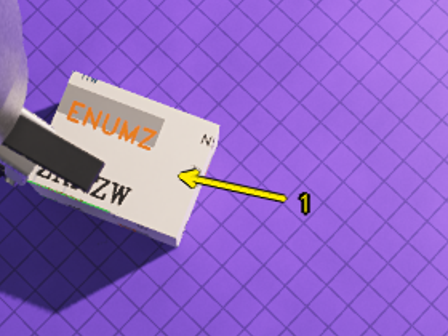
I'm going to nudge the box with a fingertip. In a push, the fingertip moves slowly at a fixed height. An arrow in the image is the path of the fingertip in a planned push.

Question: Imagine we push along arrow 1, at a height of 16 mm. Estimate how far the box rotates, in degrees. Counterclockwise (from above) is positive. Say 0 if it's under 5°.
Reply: 0
